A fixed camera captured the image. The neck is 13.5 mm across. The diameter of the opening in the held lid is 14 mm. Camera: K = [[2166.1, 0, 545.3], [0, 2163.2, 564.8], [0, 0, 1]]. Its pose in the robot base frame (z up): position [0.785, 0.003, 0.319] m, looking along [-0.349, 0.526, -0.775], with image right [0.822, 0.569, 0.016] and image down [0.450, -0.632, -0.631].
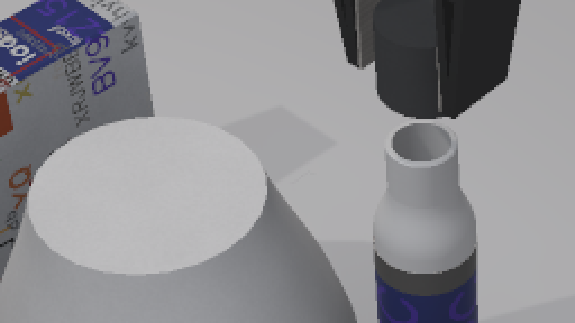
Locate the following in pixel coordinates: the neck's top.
(421, 142)
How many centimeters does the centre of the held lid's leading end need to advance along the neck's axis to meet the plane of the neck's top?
1.12 cm
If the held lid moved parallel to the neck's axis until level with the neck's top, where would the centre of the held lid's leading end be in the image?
(428, 137)
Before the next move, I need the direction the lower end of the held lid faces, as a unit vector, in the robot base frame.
[0.00, 0.00, -1.00]
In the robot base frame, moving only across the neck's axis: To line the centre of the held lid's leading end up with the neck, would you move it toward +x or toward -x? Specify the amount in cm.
0.01 cm -x
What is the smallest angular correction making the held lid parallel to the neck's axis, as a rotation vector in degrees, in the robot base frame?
[0, 0, 0]
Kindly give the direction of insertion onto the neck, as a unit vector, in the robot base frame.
[0.00, 0.00, -1.00]
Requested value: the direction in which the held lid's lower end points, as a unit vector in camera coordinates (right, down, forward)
[-0.02, 0.63, 0.78]
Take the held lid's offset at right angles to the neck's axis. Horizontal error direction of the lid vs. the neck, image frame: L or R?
R
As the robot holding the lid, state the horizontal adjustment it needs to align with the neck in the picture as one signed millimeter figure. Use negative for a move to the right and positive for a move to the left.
+1.3 mm
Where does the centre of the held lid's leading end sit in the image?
(426, 88)
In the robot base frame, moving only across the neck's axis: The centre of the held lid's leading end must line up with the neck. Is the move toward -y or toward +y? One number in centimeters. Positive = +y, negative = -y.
-0.19
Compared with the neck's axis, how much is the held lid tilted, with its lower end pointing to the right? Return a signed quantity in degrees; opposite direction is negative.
0
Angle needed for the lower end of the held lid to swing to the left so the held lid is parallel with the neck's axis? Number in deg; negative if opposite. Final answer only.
0
